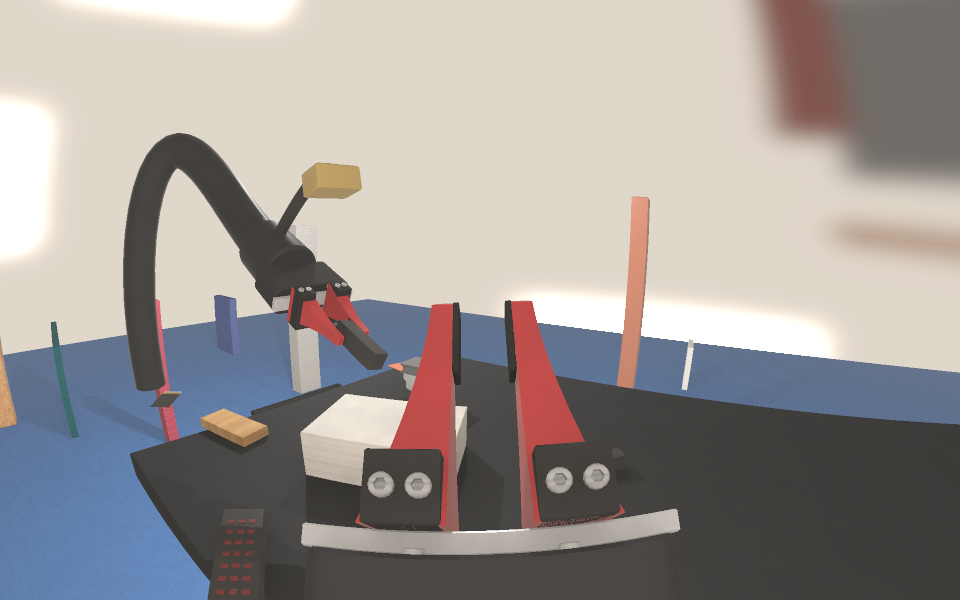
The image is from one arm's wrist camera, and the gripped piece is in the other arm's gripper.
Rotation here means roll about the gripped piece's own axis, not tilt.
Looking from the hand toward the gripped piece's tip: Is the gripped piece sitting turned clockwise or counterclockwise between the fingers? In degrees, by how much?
14 deg counterclockwise
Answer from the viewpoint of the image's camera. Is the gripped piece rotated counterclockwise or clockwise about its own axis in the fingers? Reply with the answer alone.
clockwise
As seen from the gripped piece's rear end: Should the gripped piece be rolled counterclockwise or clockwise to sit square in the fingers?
clockwise
